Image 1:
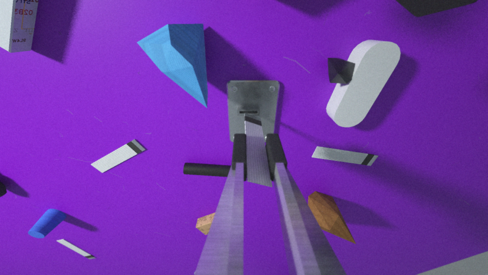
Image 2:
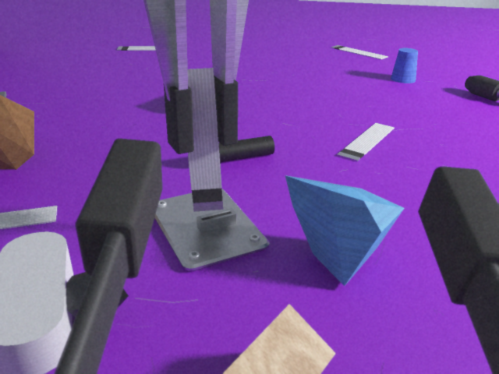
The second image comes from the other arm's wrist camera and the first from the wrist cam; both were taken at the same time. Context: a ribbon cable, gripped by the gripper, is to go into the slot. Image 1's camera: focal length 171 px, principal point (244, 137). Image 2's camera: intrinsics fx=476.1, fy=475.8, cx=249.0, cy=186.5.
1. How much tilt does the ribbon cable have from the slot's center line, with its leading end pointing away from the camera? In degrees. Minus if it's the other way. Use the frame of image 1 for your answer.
-6

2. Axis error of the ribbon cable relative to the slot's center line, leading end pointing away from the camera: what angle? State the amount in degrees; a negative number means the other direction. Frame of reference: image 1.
-6

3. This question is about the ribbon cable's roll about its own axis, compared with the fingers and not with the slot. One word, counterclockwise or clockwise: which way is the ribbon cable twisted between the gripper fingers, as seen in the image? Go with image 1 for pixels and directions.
clockwise

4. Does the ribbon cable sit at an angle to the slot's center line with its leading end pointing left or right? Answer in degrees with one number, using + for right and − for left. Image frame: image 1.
-1

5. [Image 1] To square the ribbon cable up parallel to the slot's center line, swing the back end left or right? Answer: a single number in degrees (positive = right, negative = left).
-1

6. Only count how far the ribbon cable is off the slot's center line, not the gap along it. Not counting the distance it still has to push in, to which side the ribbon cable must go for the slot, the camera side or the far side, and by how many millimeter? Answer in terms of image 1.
To the camera side, 2 mm.

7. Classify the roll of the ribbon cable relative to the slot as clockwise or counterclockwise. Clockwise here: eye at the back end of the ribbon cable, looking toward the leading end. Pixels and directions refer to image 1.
Clockwise

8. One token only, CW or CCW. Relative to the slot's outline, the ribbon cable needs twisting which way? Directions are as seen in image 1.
CCW

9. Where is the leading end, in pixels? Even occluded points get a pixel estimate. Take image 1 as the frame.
(252, 116)

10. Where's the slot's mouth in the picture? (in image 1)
(248, 112)

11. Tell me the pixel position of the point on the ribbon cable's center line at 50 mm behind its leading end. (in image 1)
(258, 169)

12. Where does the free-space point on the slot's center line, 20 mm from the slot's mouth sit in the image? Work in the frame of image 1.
(249, 125)

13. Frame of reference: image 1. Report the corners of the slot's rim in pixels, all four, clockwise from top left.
(239, 111), (257, 111), (257, 113), (239, 113)

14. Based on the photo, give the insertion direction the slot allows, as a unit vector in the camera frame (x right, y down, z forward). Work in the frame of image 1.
[0.00, -0.54, 0.84]

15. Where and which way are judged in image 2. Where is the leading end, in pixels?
(208, 210)

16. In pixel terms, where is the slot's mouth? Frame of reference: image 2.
(216, 215)

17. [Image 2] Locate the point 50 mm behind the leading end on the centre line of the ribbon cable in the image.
(198, 92)

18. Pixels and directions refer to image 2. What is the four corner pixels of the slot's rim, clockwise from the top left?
(201, 217), (230, 210), (231, 212), (202, 220)

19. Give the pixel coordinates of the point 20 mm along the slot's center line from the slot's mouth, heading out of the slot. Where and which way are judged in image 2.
(215, 173)

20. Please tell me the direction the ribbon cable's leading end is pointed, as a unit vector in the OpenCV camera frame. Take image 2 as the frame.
[0.04, 0.90, 0.43]

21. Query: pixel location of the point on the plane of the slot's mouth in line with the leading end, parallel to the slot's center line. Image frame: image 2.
(208, 214)

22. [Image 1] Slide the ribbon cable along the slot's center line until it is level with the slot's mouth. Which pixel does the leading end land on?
(252, 114)
